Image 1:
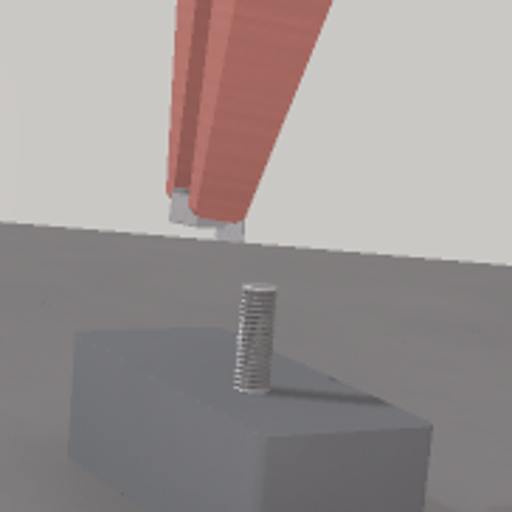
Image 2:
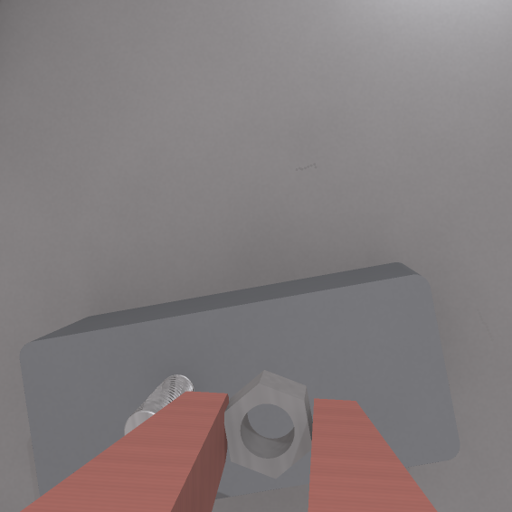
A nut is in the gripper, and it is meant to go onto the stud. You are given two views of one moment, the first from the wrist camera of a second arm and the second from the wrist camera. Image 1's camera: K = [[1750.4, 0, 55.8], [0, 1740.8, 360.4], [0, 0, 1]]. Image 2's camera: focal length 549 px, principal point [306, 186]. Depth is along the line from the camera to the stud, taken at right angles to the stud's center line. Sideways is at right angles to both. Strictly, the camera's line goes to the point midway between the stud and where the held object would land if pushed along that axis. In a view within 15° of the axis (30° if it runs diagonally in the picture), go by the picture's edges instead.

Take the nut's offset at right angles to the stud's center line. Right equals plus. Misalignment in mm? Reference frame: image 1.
-11.1 mm

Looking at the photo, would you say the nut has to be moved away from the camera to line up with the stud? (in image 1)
No

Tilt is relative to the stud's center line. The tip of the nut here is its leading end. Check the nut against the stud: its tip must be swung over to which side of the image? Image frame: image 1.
Right

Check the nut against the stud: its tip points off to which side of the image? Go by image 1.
Left
